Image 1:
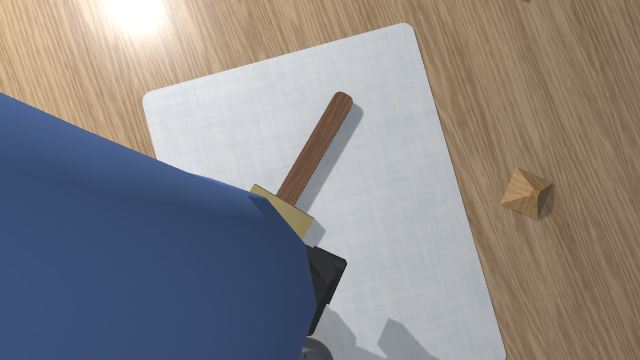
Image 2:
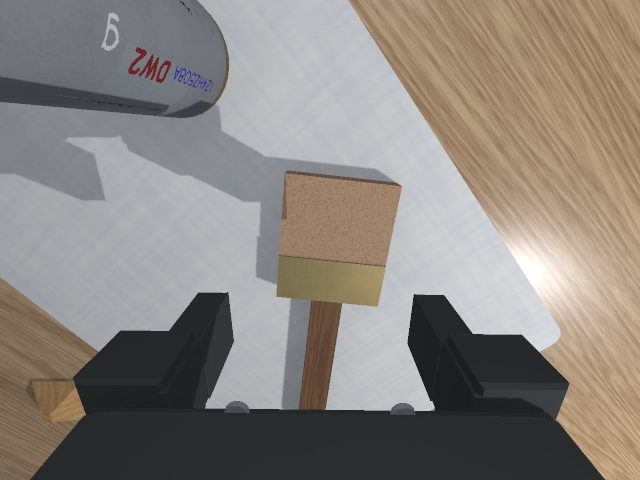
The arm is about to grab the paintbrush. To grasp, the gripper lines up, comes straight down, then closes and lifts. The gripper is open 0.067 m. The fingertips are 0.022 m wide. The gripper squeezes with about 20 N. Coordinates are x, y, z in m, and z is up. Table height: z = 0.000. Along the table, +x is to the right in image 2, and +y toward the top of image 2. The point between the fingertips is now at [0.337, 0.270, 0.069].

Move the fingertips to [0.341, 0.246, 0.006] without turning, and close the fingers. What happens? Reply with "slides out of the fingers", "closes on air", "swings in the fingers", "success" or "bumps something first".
success

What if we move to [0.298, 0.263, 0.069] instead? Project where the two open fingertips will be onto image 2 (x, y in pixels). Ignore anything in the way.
[132, 331] and [307, 332]
